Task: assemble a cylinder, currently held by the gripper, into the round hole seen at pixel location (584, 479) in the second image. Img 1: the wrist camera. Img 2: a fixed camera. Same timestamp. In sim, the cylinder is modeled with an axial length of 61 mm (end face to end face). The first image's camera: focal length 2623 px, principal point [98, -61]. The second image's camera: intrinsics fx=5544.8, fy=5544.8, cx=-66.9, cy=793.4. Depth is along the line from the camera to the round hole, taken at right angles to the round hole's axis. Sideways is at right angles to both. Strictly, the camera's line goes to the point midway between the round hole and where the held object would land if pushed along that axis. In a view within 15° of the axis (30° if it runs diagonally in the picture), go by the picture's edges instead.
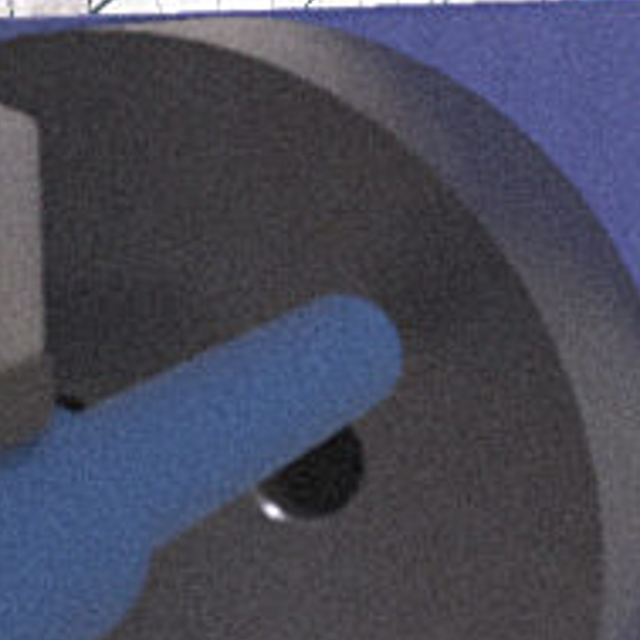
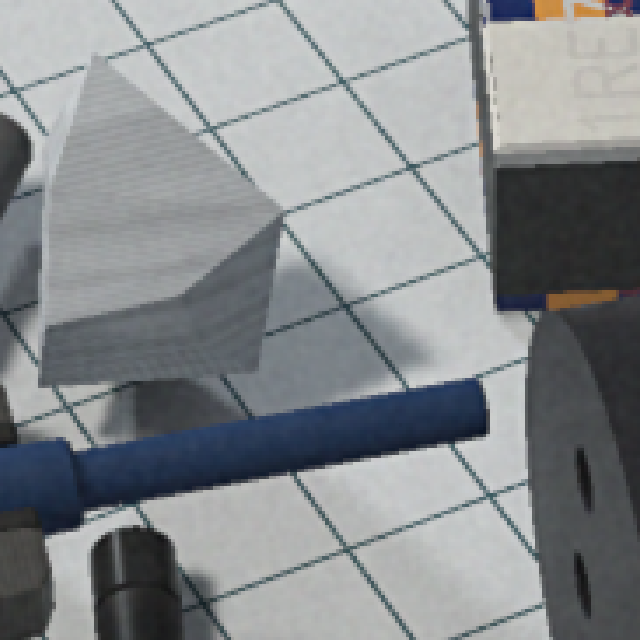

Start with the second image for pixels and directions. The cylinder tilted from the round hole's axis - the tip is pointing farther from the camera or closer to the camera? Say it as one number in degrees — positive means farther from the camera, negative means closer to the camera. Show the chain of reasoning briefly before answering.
If it were straight, the cylinder would be seen about 80° from end-on
It's seen about 80° from end-on
Its rear end leans 80 - 80 = 0°
So: 0

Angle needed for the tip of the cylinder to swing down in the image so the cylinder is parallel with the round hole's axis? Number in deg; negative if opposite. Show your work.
Tip at [483, 406]
30 mm back along its center line: [140, 470]
If it were straight, that would be at [139, 465]
The difference has a component of 5.2 px down in the image
At about 11.73 px/mm, that's 5.2 / 11.73 = 0.4 mm
Its rear end leans asin(0.4 / 30) = 1° that way, so its tip points up in the image
So: 1

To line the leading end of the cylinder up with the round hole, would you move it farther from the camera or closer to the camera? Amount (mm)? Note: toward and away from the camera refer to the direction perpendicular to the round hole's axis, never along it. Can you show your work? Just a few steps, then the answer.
The second image: tip at [483, 406], round hole at [584, 479]
The first image: tip at [345, 352], round hole at [303, 461]
Let g be the gap along the axis, d the offset away from the second image's camera, and s the offset downward in the second image
s ≈ -7.6 mm
In the second image it looks 7.4 mm out along the axis: 0.98 g + 0.18 d = 7.4
In the first image it looks -3.0 mm across the axis (down is positive): -0.98 d + 0.22 s = -3.0
Solving: g = 7.3 mm, d = 1.4 mm
So: Closer, 1.4 mm
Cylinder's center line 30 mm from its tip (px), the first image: [102, 489]
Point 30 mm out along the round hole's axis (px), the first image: [74, 608]
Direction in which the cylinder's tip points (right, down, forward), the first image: [0.37, -0.01, 0.93]
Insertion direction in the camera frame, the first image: [0.36, 0.00, 0.93]
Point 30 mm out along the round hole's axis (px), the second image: [240, 538]
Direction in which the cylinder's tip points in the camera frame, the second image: [0.98, -0.19, 0.06]
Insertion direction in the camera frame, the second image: [0.98, -0.17, 0.06]
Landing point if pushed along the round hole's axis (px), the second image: [566, 392]
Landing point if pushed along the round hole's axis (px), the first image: [387, 330]

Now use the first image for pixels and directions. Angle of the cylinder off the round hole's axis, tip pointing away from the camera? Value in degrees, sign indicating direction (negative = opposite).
-1
